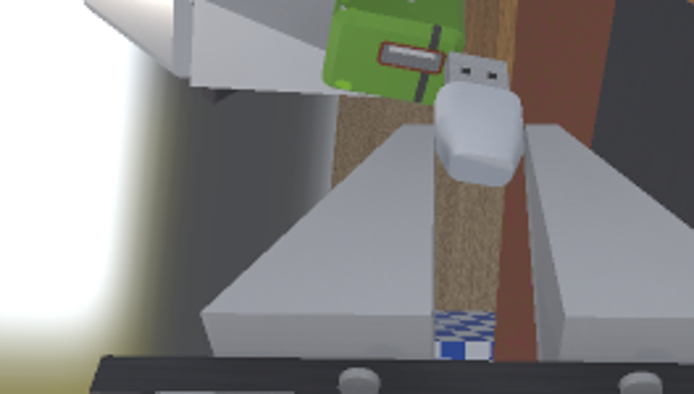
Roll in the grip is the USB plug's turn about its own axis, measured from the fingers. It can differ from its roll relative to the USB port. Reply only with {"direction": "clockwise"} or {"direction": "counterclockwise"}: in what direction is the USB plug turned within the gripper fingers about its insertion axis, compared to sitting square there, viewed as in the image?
{"direction": "clockwise"}
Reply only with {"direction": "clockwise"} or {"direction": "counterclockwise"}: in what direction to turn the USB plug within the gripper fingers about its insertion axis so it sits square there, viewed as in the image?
{"direction": "counterclockwise"}
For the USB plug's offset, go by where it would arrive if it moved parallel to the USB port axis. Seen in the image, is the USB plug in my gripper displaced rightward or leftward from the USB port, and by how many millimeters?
Rightward, 13 mm
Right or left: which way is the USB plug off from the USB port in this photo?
It's off to the right.
